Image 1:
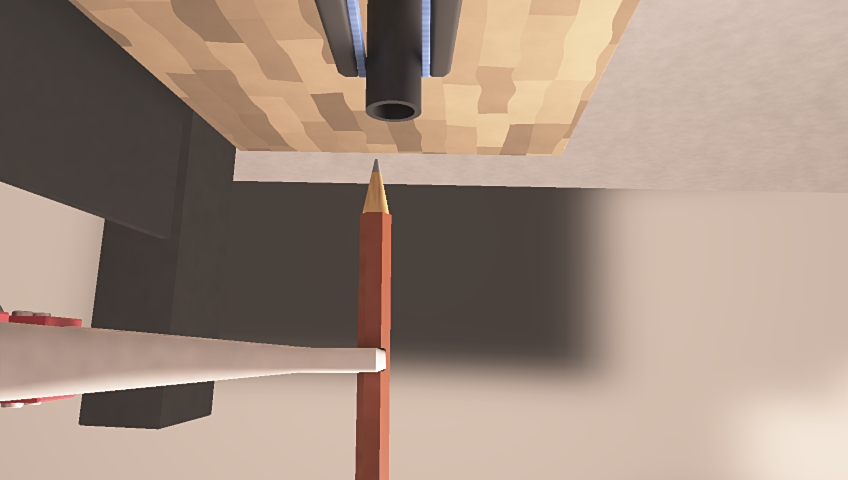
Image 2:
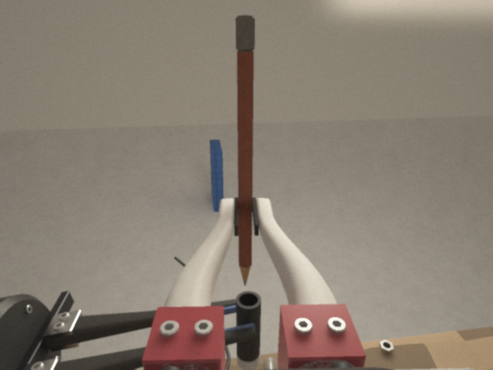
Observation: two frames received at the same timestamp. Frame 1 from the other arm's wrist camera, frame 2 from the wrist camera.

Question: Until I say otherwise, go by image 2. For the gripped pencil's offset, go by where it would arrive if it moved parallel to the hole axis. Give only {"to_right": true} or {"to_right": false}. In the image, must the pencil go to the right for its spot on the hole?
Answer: {"to_right": true}
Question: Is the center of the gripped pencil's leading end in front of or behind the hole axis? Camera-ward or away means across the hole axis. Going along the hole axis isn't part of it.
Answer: In front
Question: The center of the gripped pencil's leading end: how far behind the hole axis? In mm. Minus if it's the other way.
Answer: -4.1
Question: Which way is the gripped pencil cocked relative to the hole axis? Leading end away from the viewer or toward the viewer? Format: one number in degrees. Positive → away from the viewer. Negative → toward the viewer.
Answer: 0
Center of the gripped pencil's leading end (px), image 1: (376,159)
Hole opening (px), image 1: (393,111)
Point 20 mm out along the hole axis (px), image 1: (392,188)
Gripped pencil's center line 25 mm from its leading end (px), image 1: (375,260)
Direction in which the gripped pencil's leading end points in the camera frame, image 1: [0.00, -0.98, 0.17]
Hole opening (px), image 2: (248,299)
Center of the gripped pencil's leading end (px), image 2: (245,285)
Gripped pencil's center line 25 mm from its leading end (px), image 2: (245,245)
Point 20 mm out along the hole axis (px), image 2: (248,269)
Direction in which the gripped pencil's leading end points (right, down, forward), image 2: [0.00, 0.92, 0.40]
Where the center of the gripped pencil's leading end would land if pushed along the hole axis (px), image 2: (245,304)
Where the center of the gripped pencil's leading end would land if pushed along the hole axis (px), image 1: (377,108)
